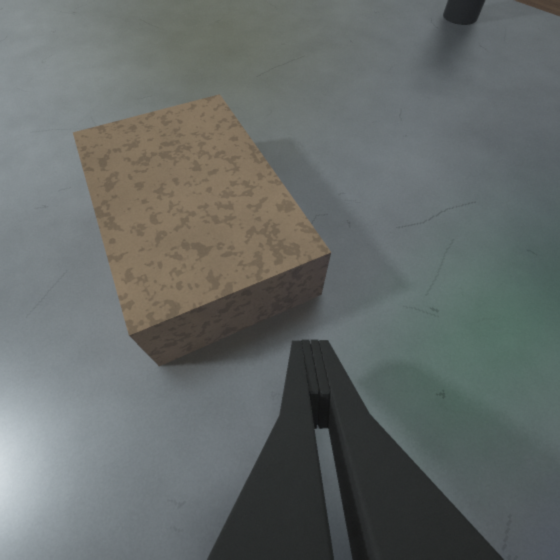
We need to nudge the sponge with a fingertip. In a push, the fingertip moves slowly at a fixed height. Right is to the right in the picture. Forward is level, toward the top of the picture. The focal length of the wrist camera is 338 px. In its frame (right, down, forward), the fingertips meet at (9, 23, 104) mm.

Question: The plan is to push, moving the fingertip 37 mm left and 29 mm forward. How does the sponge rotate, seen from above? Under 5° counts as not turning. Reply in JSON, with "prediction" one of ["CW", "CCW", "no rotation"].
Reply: {"prediction": "CW"}

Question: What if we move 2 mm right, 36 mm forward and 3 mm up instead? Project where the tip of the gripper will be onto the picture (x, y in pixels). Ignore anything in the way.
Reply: (311, 254)

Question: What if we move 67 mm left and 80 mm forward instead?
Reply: (145, 173)
